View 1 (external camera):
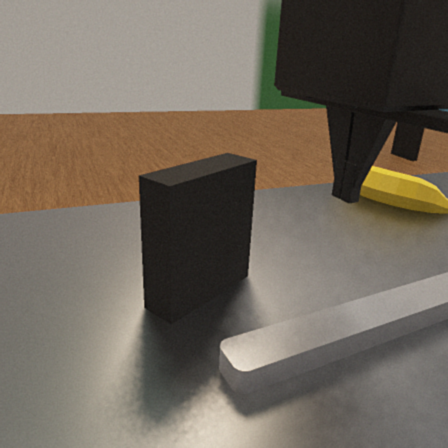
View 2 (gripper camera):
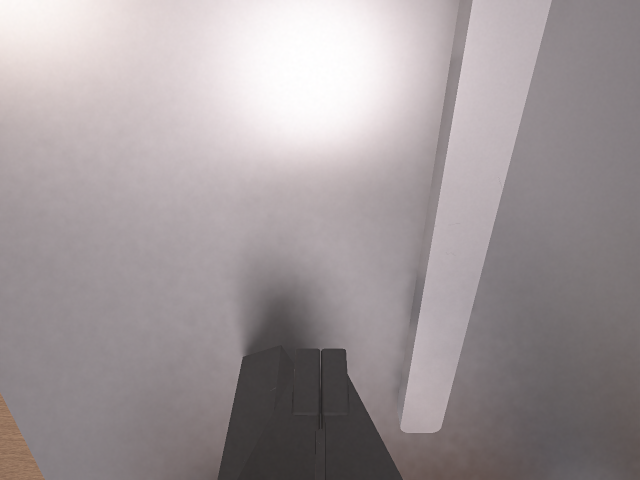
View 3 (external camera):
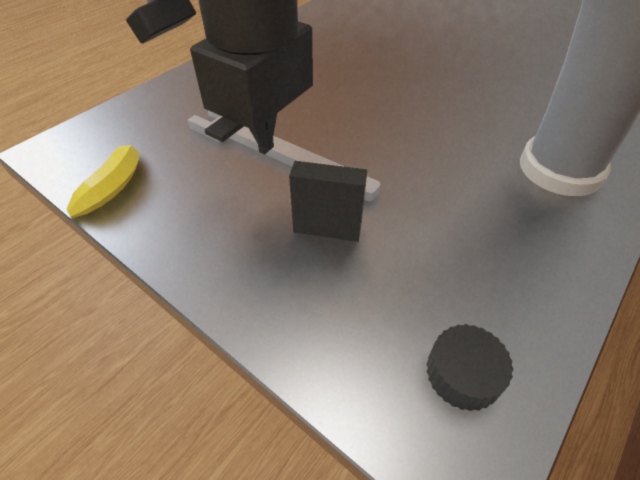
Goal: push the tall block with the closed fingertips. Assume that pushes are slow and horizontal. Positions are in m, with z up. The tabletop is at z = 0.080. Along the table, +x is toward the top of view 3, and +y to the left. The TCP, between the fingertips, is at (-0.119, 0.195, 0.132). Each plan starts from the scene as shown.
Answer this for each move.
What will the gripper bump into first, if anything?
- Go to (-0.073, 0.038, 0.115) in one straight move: Nothing
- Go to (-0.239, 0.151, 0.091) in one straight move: The tall block
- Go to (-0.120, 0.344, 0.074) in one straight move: The table
